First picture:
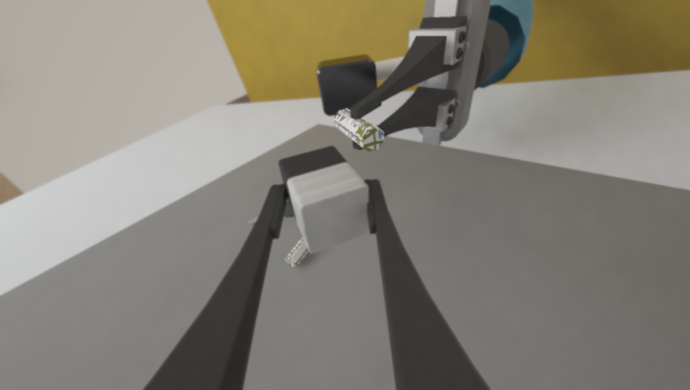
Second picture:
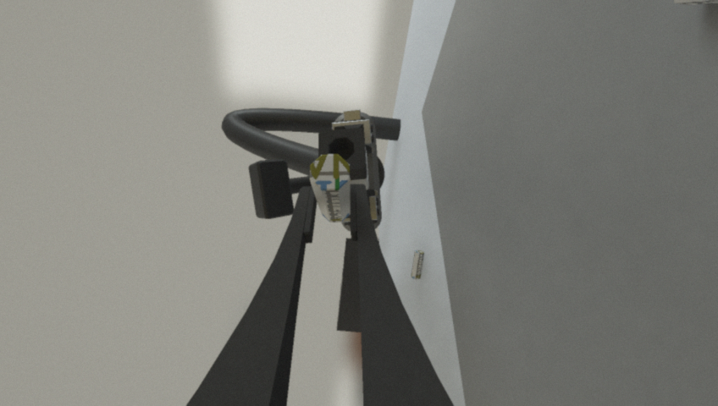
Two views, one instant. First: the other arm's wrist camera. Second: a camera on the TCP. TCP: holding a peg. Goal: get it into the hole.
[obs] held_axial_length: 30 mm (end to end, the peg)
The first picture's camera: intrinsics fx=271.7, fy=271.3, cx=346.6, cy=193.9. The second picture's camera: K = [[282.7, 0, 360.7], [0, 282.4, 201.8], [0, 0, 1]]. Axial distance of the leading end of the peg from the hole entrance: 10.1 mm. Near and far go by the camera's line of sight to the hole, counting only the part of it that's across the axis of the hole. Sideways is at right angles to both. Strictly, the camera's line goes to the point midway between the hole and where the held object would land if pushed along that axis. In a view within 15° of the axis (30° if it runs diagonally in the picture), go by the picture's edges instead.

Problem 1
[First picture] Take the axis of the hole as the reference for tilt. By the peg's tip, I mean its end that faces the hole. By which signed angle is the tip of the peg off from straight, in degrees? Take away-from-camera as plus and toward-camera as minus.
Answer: -6°
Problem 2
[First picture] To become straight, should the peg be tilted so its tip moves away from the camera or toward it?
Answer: It should be tilted so its tip moves away from the camera.
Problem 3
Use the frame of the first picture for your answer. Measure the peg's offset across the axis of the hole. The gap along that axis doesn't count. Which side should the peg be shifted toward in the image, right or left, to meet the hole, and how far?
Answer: Left, 26.1 mm
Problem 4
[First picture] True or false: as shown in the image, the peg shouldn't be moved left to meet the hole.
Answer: False
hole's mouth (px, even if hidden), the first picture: (311, 176)
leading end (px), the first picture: (373, 139)
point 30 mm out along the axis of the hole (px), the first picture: (288, 138)
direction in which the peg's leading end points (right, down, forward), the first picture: [0.40, 0.48, -0.78]
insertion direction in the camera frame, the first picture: [0.41, 0.58, -0.71]
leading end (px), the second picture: (335, 208)
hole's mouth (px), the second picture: (341, 149)
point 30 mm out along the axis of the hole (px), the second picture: (327, 101)
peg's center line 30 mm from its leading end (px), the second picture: (329, 171)
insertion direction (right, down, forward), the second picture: [0.08, 0.33, 0.94]
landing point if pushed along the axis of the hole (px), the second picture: (340, 216)
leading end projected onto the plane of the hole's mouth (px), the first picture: (386, 151)
